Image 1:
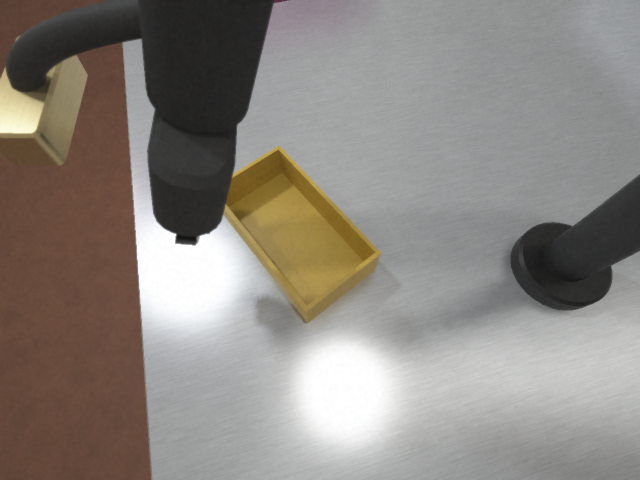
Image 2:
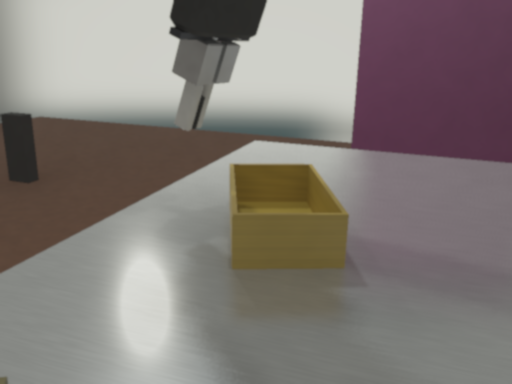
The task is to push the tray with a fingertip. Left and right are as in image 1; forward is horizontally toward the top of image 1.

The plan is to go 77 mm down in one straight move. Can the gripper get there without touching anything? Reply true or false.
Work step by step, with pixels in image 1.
Path of the gripper's tip: (189, 231) to (215, 265)
Height above the table: 96 mm to 19 mm
Nothing is in the way.
Answer: true
